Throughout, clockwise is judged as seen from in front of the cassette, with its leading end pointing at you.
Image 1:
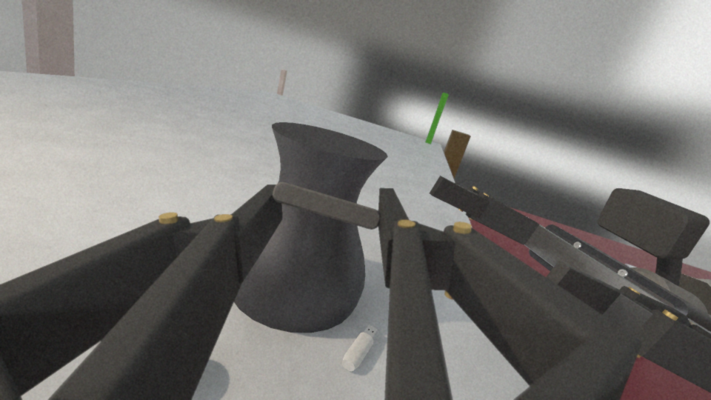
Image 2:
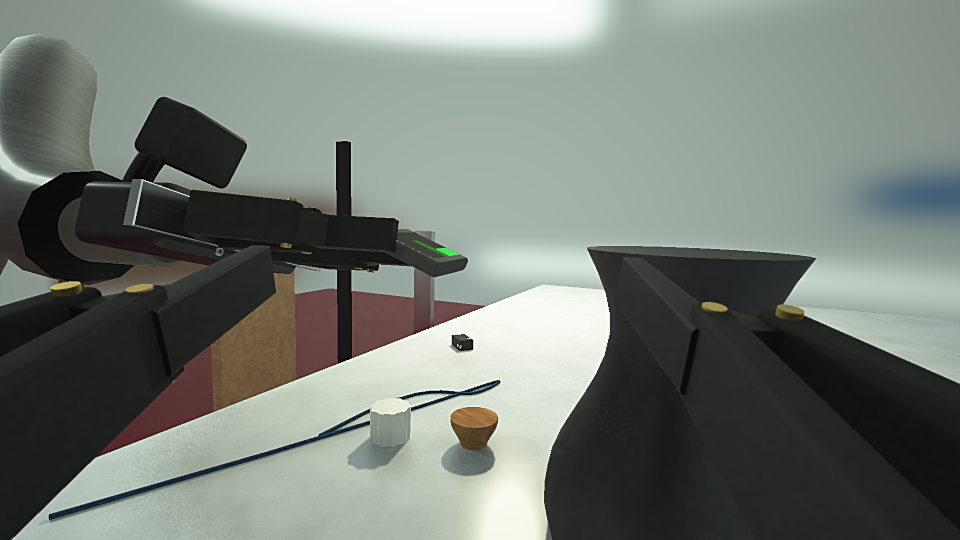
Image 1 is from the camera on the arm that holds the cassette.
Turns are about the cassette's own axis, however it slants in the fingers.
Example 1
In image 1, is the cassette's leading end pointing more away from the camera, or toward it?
Away
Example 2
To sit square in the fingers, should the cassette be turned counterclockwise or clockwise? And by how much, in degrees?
14.6° clockwise
